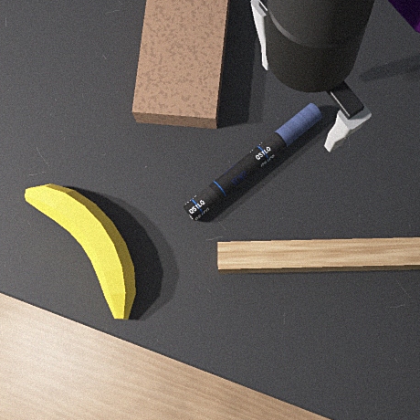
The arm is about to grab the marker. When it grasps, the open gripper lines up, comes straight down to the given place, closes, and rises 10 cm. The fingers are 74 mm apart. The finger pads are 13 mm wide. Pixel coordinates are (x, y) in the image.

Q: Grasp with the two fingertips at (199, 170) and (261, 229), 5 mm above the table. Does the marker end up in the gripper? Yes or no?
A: Yes
